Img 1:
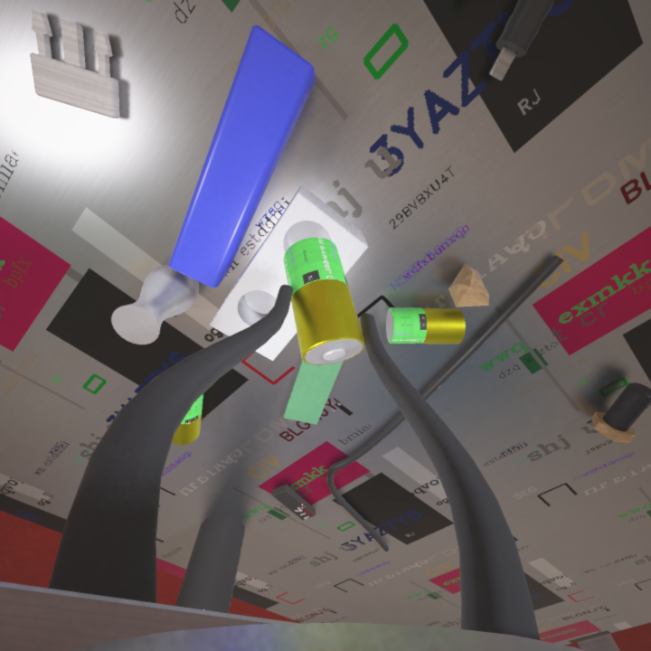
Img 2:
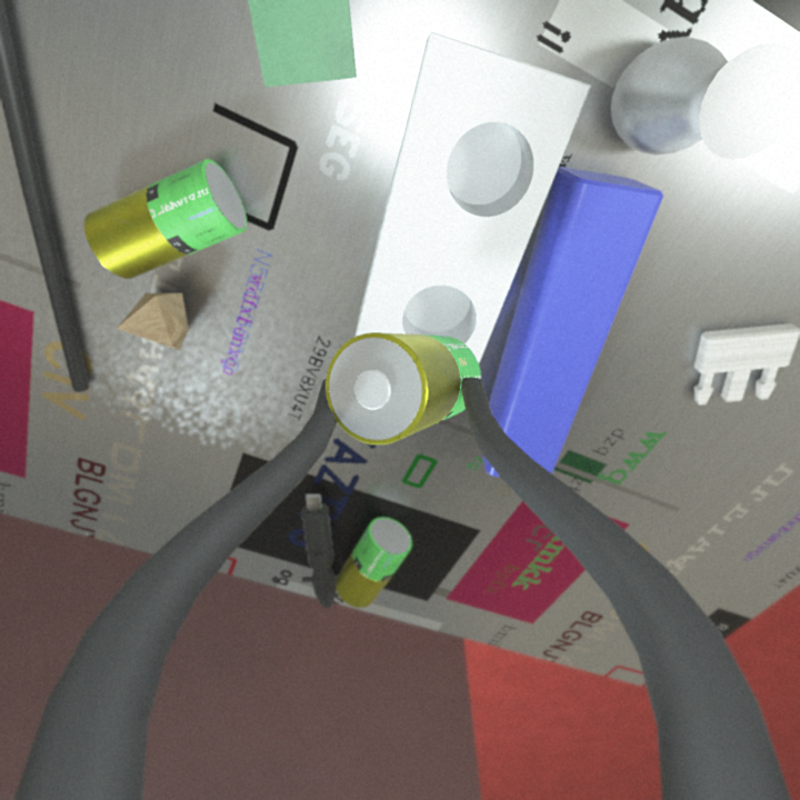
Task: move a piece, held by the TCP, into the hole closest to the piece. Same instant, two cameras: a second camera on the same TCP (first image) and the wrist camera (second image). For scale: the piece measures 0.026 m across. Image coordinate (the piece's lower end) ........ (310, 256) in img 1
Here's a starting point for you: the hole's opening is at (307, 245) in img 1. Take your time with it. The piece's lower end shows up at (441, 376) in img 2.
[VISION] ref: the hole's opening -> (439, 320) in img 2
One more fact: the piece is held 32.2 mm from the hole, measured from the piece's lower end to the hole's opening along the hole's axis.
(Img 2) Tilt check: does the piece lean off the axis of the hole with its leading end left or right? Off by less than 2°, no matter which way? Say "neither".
Right
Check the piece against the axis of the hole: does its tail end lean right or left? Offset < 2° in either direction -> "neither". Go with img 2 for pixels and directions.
Left
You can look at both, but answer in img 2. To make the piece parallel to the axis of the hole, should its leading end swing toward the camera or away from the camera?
Toward
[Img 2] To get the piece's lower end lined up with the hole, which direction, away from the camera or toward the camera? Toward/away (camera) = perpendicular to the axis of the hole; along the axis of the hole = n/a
Toward
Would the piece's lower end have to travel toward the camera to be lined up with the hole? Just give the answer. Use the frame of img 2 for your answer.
Yes
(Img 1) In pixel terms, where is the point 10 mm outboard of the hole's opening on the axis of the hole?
(306, 250)
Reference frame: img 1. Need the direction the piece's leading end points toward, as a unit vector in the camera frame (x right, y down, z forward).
[-0.21, -0.86, 0.47]
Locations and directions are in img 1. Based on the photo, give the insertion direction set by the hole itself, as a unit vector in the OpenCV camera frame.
[-0.01, -0.49, 0.87]
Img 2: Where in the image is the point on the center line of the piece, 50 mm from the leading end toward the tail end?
(373, 389)
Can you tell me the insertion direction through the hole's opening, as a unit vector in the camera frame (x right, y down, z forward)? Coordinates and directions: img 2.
[0.00, -0.54, 0.84]
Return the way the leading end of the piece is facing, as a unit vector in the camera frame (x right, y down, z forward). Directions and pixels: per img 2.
[0.38, -0.11, 0.92]
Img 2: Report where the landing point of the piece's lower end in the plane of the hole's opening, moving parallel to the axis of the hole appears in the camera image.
(435, 333)
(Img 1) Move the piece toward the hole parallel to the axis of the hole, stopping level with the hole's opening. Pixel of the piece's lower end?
(312, 237)
